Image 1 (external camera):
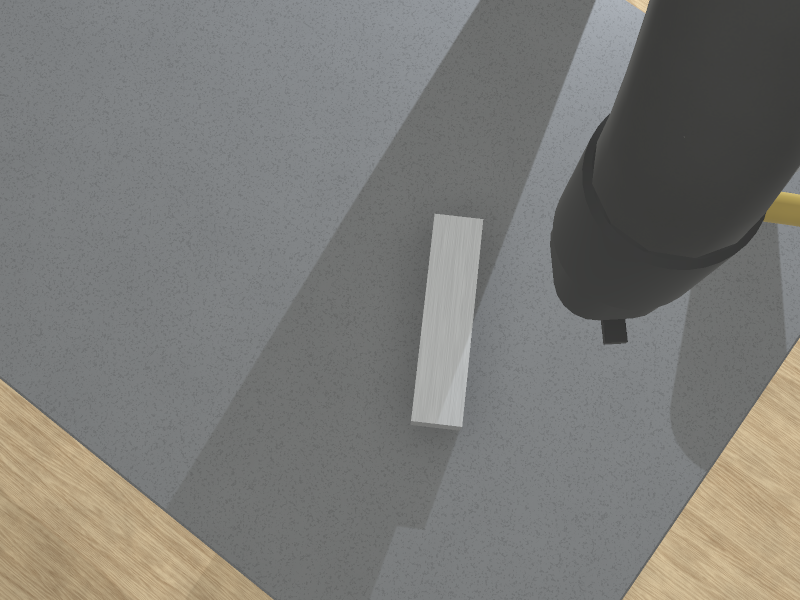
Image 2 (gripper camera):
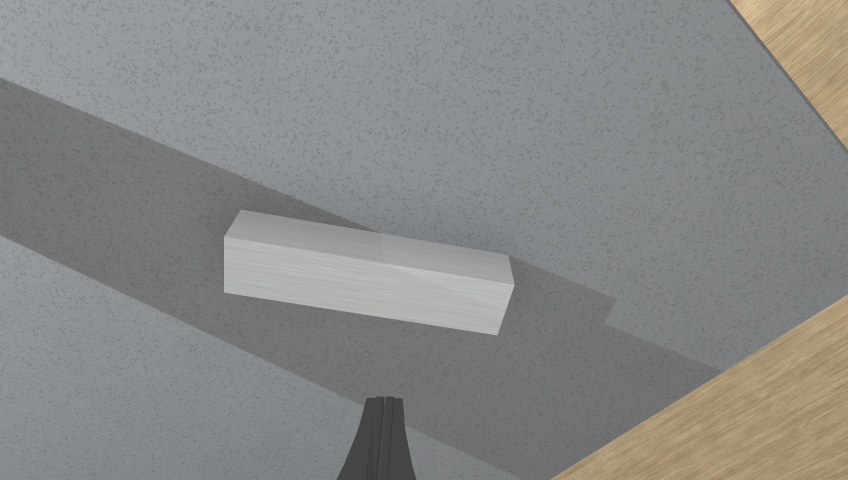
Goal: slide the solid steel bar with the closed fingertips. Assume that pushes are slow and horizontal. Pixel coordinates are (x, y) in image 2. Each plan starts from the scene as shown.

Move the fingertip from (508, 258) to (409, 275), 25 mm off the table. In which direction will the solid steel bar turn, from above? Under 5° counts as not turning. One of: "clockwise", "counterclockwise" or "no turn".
clockwise

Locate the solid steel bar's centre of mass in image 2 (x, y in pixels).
(370, 273)

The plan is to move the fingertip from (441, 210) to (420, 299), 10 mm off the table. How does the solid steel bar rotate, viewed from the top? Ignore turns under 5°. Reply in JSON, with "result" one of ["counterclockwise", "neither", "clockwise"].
{"result": "clockwise"}

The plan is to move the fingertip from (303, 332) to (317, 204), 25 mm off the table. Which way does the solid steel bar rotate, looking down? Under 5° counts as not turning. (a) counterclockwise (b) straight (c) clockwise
c

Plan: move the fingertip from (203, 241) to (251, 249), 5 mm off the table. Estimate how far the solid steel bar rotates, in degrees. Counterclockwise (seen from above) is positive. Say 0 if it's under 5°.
0

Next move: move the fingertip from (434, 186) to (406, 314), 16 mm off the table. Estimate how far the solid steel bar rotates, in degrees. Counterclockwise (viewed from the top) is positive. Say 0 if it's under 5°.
-33
